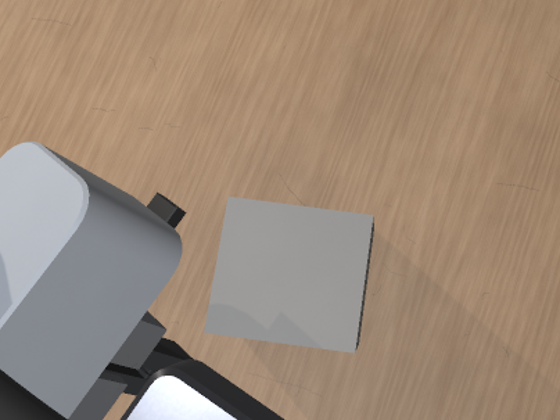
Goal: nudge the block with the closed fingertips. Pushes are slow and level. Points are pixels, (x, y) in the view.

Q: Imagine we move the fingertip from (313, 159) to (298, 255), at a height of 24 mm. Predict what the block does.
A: It slides along with almost no turn.
